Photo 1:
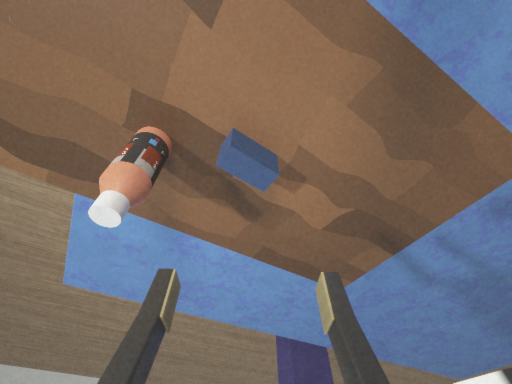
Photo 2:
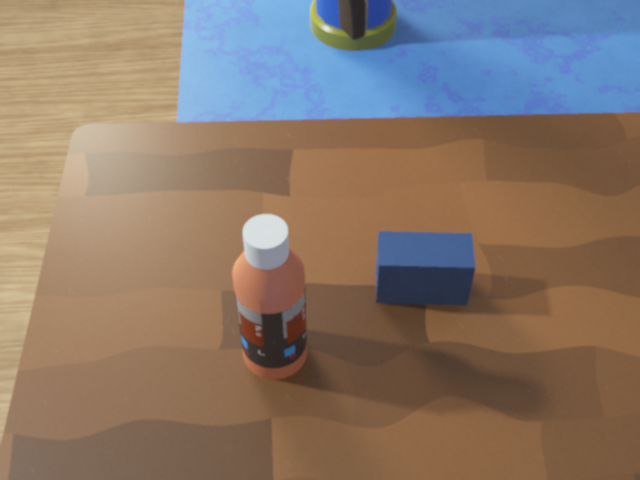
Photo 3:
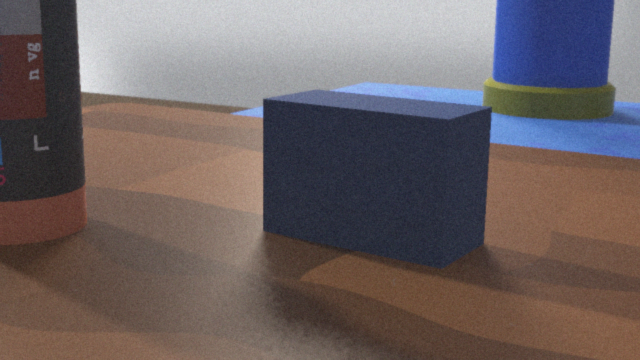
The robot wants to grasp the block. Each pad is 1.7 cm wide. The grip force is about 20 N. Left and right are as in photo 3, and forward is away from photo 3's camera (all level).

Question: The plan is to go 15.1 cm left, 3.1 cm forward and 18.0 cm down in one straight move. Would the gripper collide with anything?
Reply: No
